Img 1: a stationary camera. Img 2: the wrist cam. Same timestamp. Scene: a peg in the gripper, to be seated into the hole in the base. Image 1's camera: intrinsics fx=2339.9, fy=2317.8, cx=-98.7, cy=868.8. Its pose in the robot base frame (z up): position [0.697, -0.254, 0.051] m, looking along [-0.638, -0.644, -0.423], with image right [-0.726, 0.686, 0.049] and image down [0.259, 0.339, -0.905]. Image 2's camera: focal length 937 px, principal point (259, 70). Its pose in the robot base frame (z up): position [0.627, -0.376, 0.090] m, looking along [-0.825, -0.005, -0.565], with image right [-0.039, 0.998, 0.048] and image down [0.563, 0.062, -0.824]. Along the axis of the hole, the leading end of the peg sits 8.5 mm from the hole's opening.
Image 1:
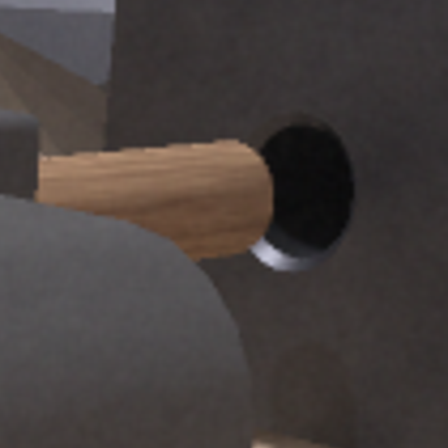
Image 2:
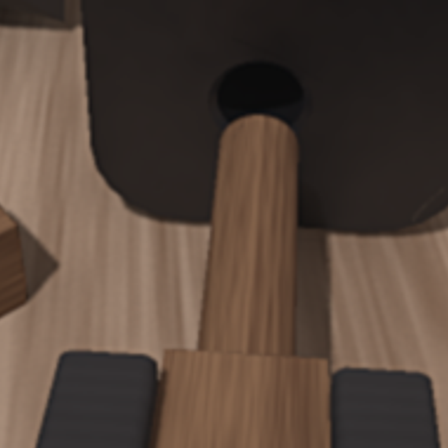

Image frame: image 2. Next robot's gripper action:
It's lined up and straight, so push it straight in.
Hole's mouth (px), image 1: (292, 192)
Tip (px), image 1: (229, 198)
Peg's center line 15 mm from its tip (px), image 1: (105, 212)
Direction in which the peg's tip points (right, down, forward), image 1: [0.73, -0.26, 0.64]
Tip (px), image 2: (259, 146)
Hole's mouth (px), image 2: (260, 104)
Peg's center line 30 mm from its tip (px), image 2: (245, 360)
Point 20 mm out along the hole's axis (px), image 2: (253, 217)
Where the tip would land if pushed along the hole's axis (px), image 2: (261, 103)
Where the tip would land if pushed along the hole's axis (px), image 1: (294, 190)
